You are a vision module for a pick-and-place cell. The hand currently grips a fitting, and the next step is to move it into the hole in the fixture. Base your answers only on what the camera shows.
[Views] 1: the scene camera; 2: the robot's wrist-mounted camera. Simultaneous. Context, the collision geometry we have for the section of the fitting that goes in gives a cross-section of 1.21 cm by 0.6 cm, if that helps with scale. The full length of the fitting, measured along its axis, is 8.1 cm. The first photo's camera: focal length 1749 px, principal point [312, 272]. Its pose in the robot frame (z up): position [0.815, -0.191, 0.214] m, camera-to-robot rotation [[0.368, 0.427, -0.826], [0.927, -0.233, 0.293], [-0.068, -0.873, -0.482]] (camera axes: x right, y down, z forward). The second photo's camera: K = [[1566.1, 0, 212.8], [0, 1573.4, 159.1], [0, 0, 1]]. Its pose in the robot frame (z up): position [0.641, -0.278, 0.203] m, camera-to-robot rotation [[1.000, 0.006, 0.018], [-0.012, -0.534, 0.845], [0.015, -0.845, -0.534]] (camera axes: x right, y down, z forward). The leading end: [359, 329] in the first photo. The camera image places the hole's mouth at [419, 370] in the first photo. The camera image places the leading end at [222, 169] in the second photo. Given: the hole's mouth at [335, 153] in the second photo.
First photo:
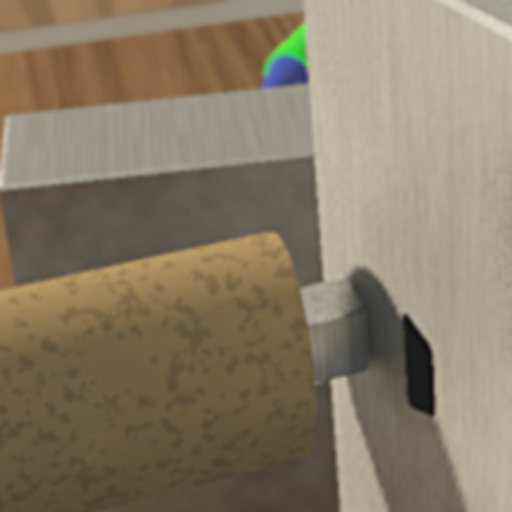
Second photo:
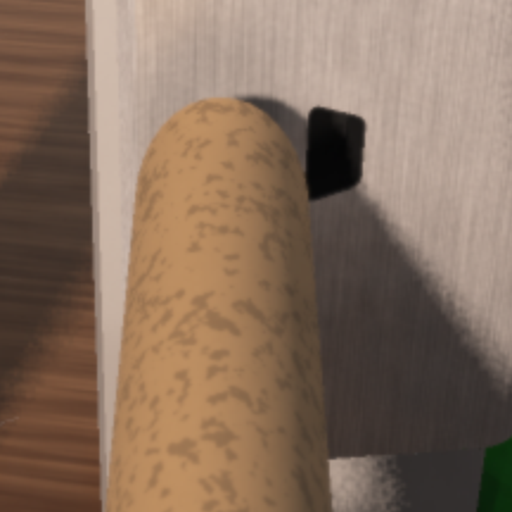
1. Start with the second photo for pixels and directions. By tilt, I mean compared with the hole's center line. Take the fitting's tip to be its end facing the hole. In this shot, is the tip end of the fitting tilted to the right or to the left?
It's tilted to the right.
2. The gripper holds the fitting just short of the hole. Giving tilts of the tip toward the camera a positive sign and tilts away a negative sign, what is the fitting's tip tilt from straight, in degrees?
-3°
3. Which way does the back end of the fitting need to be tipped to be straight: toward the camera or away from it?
The back end needs to be tipped away from the camera.
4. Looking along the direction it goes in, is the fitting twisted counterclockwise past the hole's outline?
Yes.
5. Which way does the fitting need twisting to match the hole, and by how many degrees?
Clockwise, 2°
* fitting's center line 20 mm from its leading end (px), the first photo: [201, 367]
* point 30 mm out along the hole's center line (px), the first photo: [181, 453]
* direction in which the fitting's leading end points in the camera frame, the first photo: [0.94, -0.21, 0.28]
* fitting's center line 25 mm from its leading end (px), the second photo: [221, 299]
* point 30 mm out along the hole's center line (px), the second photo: [390, 312]
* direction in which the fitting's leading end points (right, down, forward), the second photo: [0.01, -0.52, 0.85]
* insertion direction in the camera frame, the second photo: [-0.12, -0.53, 0.84]
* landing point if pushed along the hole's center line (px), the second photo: [221, 166]
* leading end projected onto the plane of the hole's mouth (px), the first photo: [363, 328]
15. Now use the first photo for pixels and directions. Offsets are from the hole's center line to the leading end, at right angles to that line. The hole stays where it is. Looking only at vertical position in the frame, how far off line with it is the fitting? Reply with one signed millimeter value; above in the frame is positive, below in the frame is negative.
+6.9 mm
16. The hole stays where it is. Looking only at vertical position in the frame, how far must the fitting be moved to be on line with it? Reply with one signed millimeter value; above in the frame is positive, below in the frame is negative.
-6.9 mm
